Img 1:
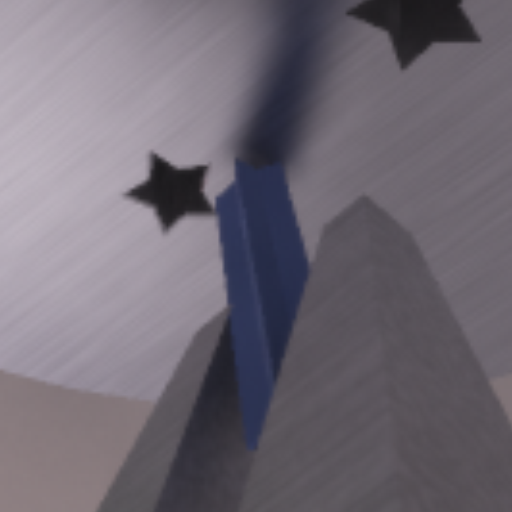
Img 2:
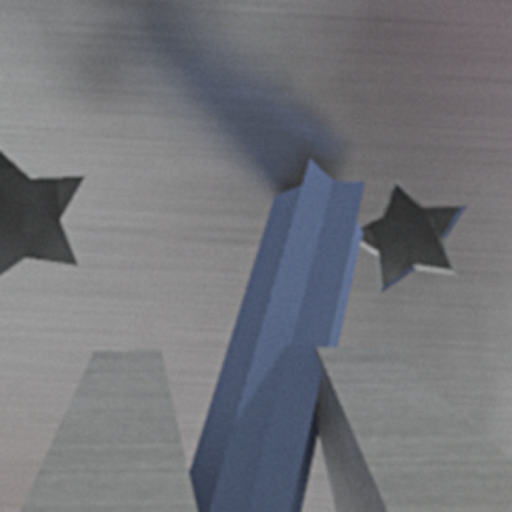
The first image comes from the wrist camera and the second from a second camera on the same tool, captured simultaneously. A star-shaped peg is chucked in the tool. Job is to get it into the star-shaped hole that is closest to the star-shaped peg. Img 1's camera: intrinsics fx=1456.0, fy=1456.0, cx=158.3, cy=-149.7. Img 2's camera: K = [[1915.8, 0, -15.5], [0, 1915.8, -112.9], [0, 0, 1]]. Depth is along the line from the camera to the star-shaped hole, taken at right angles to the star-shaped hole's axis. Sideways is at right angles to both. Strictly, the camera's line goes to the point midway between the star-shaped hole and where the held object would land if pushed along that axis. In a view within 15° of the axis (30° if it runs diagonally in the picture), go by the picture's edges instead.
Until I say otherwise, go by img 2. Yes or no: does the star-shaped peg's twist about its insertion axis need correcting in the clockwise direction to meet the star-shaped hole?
Yes
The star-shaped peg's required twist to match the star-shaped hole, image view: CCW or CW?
CW
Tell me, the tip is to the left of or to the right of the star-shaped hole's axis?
left
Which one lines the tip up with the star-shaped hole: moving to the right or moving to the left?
right
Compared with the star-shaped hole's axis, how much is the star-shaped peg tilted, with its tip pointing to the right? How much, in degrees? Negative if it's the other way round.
17
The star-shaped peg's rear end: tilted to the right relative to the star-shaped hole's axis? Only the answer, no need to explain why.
no
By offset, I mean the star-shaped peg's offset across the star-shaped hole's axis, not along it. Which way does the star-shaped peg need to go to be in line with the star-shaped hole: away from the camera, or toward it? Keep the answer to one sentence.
It needs to go away from the camera.
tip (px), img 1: [253, 190]
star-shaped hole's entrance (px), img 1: [173, 193]
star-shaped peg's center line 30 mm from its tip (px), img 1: [279, 315]
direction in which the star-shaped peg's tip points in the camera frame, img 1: [-0.01, -0.12, 0.99]
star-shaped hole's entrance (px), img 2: [408, 237]
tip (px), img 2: [324, 201]
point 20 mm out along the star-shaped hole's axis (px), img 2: [463, 362]
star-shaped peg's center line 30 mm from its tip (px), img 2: [268, 412]
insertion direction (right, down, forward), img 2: [0.00, -0.30, 0.95]
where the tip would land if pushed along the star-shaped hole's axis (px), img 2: [319, 189]
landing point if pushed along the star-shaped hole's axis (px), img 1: [255, 178]
